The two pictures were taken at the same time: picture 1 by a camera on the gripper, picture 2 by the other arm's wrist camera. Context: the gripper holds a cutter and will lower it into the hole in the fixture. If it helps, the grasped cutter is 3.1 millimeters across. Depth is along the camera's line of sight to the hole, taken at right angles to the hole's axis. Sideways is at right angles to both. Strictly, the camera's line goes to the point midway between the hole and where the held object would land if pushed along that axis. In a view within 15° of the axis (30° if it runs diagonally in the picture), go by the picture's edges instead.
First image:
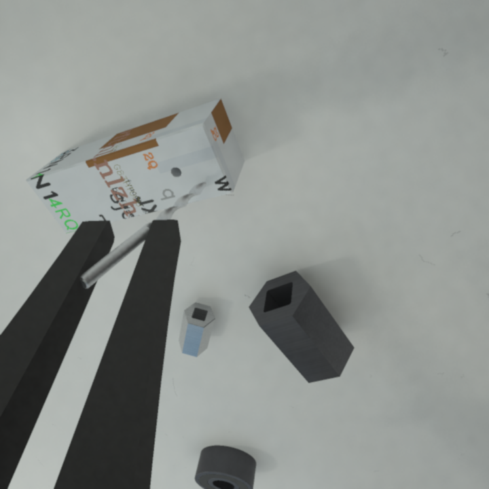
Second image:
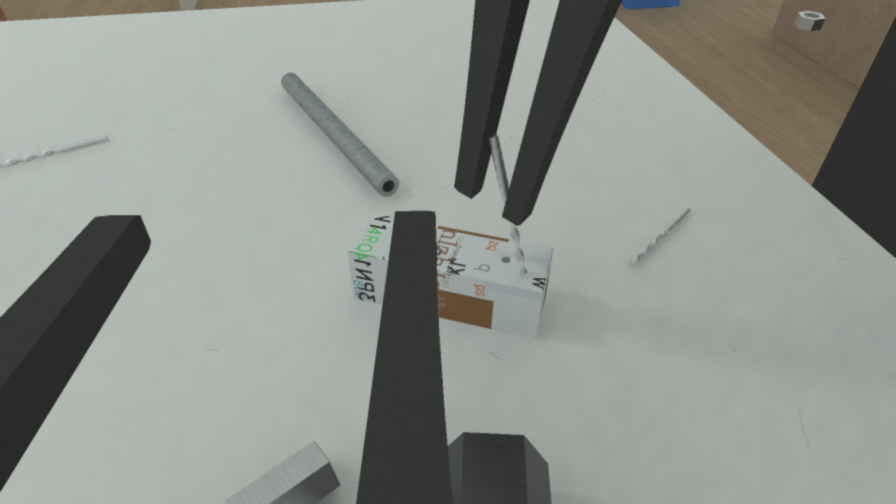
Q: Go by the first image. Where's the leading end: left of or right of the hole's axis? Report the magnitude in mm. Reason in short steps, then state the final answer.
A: Leading end at [203, 185], hole at [176, 172]
Gap along the axis ≈ 0.8 mm
Pushed straight in, it lands at [204, 184]
Its miss has a component of 29.9 px right
Scale that way ≈ 3.32 px/mm
Offset = 29.9 / 3.32 = 9.0 mm
Answer: Right, 9.0 mm
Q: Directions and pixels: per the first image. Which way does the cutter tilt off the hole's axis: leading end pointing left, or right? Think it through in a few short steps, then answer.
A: Leading end at [203, 185]
30 mm back along its center line: [139, 237]
If it were straight, that would be at [172, 244]
The difference has a component of 32.6 px left
At about 4.13 px/mm, that's 32.6 / 4.13 = 7.9 mm
Its rear end leans asin(7.9 / 30) = 15° that way, so its leading end points right
Answer: Right
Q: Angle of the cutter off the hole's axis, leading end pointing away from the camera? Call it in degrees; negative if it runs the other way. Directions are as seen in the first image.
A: -10
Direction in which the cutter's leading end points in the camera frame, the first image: [0.46, -0.55, 0.70]
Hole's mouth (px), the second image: [506, 259]
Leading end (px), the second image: [523, 273]
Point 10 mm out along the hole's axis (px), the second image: [508, 236]
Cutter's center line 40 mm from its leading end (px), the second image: [498, 162]
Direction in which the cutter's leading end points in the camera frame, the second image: [0.24, 0.84, 0.49]
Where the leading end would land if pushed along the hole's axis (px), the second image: [523, 275]
